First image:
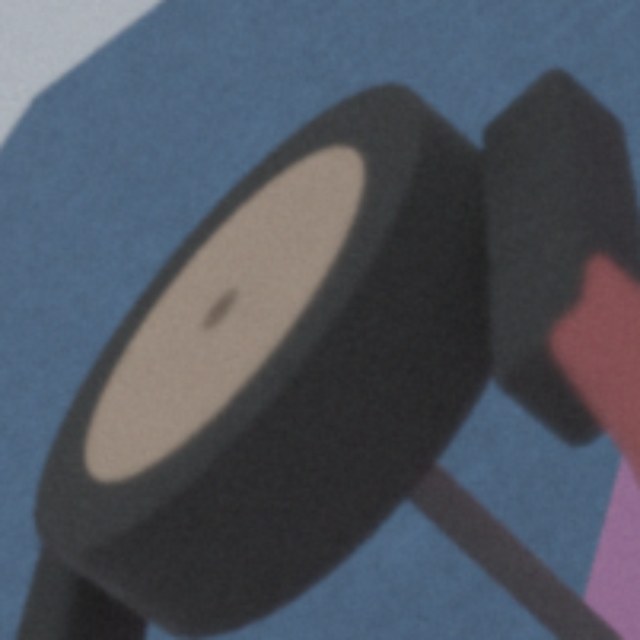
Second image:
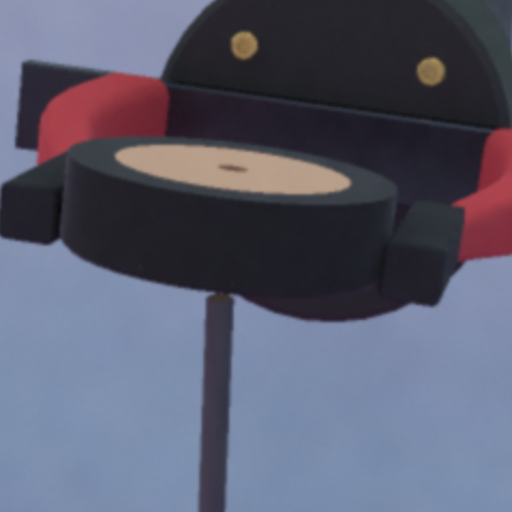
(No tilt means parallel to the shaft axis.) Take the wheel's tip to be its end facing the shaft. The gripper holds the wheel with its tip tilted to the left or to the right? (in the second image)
The tip is tilted to the left.
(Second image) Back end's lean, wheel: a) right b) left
a
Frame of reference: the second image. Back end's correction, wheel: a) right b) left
b
